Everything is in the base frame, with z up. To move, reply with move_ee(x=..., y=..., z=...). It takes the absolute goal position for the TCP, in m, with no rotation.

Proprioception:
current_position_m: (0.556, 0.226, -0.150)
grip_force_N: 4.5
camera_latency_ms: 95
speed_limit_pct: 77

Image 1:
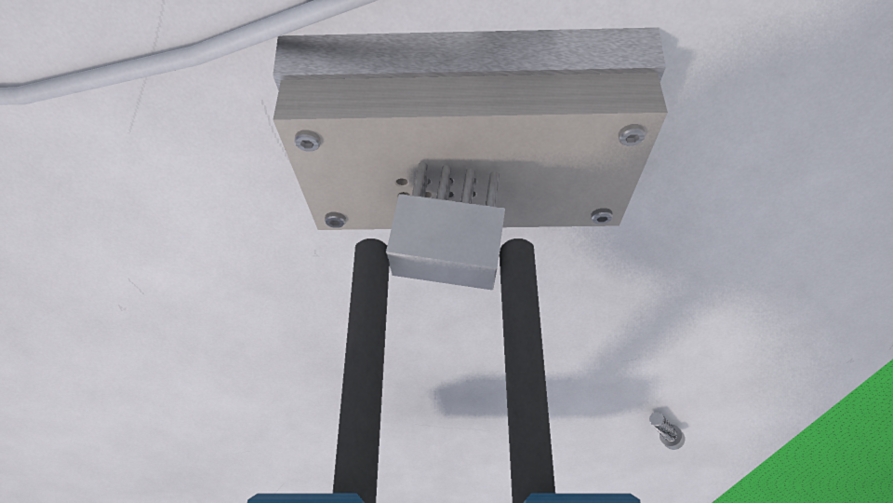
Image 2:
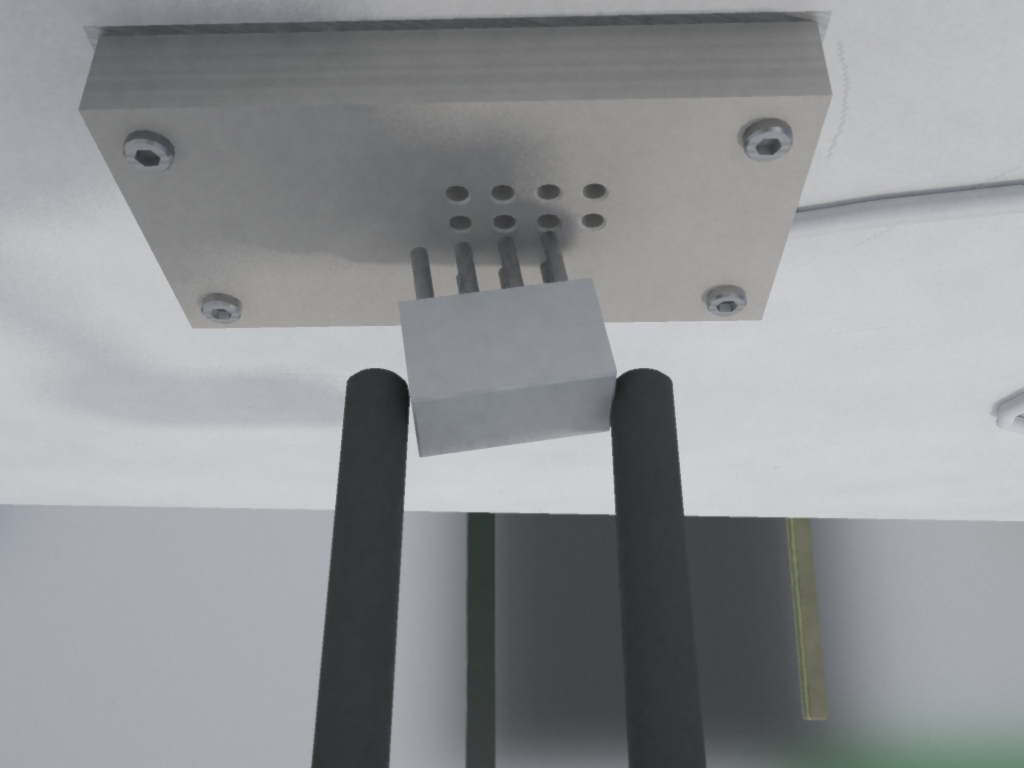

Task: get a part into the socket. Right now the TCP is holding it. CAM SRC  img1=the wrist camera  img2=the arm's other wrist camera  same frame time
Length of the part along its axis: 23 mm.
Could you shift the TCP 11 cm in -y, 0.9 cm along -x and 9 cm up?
move_ee(x=0.547, y=0.116, z=-0.060)
